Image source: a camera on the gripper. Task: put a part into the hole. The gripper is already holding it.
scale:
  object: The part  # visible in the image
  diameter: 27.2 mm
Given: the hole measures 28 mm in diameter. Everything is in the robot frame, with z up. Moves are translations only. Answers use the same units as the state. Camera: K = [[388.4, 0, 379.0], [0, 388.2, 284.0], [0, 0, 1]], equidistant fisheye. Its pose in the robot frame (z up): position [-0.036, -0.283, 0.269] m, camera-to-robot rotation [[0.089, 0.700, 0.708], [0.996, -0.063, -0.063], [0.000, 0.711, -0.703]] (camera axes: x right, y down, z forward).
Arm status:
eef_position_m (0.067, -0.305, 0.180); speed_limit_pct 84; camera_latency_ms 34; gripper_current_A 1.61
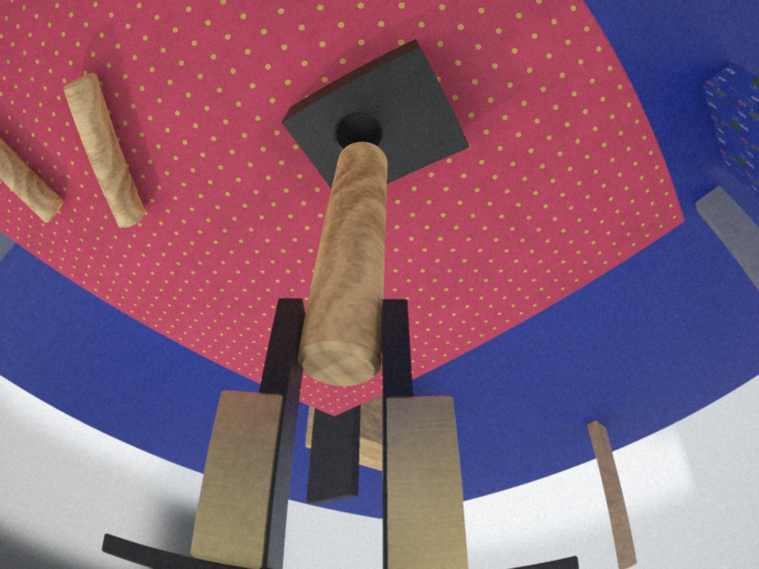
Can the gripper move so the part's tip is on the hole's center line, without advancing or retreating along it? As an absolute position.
(0.062, -0.308, 0.180)
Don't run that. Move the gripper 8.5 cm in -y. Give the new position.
(0.067, -0.390, 0.180)
